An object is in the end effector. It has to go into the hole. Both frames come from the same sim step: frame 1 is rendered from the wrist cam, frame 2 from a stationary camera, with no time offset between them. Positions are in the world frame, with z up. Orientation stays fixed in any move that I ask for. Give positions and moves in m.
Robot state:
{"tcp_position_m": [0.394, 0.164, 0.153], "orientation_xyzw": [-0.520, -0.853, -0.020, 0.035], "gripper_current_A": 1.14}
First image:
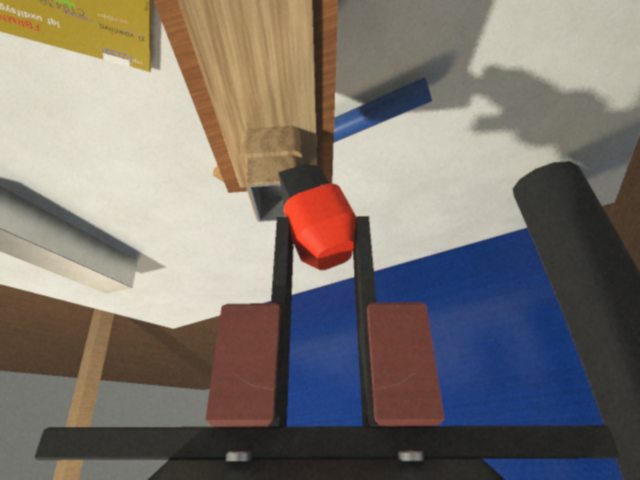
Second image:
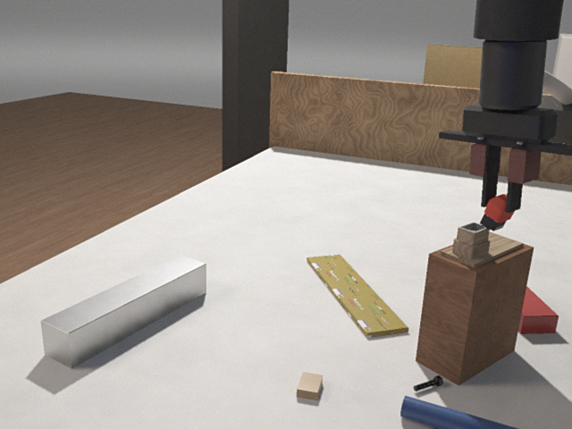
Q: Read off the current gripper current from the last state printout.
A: 1.14 A
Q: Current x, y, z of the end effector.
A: [0.394, 0.164, 0.153]
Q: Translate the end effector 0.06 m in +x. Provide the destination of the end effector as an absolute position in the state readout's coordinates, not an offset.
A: [0.454, 0.164, 0.153]
